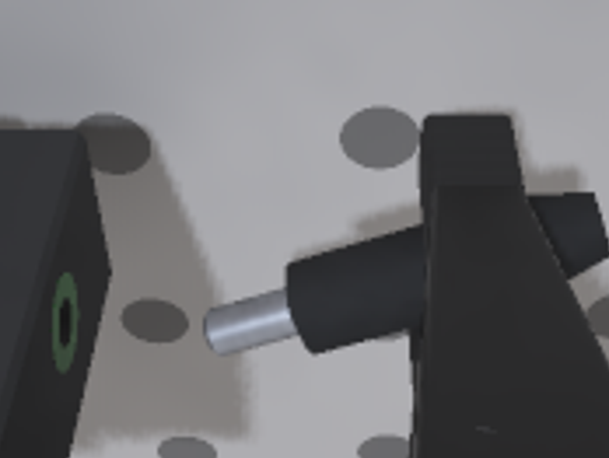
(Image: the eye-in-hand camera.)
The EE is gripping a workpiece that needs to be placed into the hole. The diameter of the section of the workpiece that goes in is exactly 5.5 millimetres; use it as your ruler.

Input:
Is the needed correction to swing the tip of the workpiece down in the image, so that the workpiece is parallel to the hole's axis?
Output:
no
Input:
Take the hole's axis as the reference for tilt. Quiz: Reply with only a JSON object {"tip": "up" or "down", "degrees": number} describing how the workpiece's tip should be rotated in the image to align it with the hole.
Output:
{"tip": "up", "degrees": 16}
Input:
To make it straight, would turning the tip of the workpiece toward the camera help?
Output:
Yes
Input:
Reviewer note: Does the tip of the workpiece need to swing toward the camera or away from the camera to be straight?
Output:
The tip needs to swing 13° toward the camera.
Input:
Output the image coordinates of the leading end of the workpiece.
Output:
(209, 334)
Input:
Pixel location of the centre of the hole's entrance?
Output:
(65, 322)
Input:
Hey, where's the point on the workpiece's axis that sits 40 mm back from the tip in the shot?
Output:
(566, 234)
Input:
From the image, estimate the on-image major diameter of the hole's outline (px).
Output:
53 px
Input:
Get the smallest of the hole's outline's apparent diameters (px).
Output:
13 px
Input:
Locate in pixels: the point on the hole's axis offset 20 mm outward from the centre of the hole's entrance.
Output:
(246, 327)
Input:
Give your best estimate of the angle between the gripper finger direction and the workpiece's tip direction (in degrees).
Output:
92 degrees
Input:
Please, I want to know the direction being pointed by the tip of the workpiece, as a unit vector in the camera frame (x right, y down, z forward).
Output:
[-0.94, 0.27, 0.22]
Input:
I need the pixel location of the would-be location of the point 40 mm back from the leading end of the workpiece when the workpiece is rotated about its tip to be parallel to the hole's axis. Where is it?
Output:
(573, 343)
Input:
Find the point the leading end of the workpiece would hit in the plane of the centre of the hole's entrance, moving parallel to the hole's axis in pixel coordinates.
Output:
(67, 331)
